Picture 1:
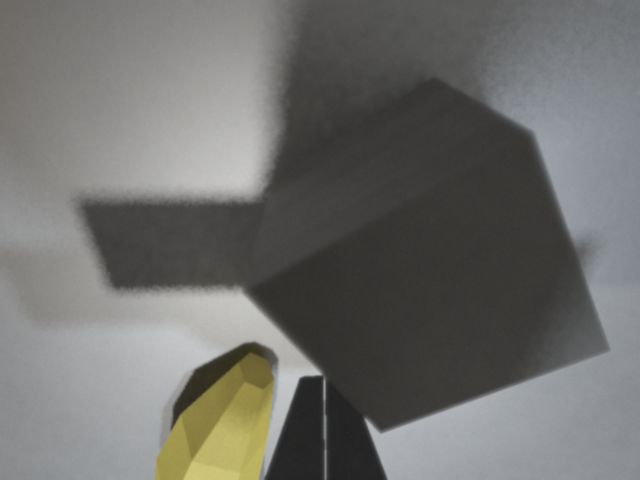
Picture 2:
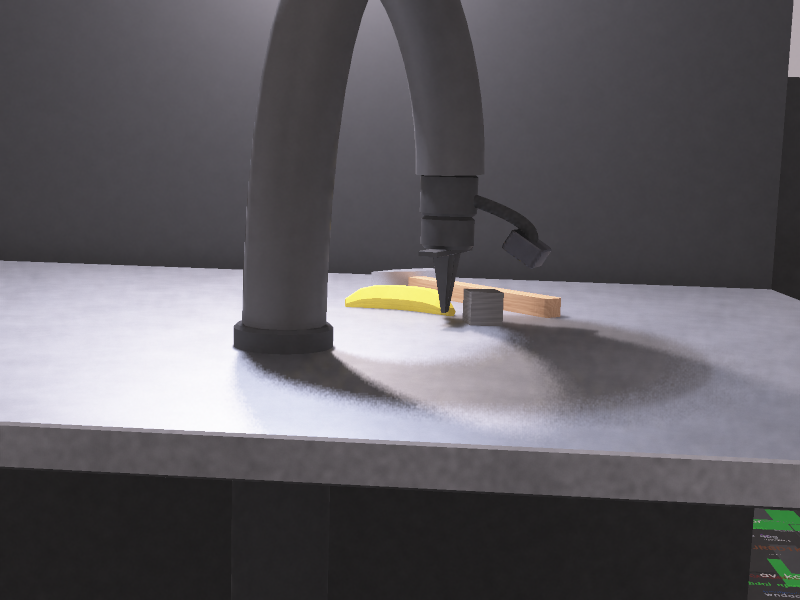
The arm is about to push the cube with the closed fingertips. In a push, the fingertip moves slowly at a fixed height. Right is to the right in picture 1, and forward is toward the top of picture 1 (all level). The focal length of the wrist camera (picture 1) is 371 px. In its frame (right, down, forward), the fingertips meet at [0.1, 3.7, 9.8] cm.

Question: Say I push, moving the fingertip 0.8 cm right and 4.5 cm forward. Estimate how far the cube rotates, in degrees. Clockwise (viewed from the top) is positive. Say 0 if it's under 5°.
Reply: 0

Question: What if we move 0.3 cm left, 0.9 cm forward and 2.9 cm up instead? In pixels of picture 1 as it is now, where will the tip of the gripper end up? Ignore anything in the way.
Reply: [312, 479]

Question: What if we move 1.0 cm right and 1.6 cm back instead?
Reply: [360, 417]

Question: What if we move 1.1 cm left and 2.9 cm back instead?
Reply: [288, 442]

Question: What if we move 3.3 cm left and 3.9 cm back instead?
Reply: [219, 460]
